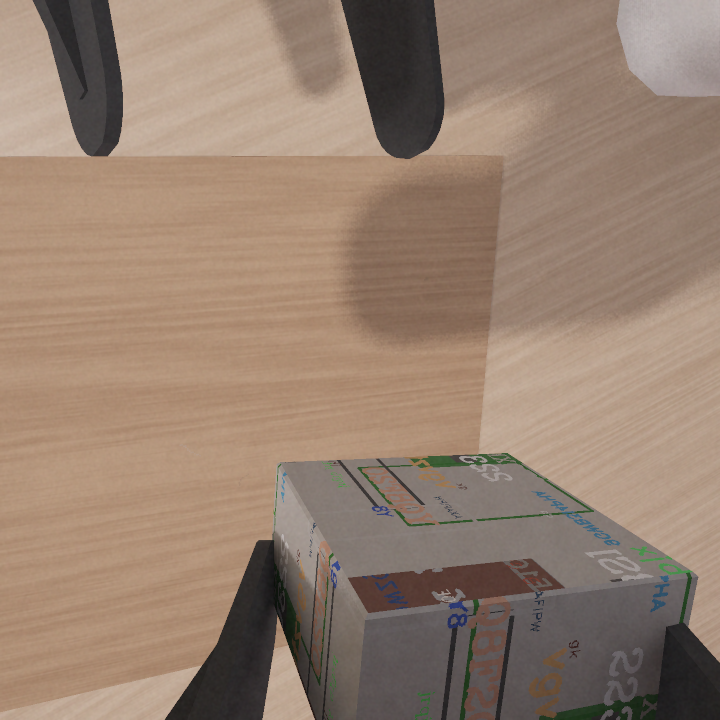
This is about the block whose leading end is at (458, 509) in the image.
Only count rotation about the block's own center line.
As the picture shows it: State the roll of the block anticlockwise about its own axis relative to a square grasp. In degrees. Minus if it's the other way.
19
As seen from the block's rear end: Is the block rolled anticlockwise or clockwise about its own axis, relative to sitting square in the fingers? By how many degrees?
Clockwise, 19 degrees
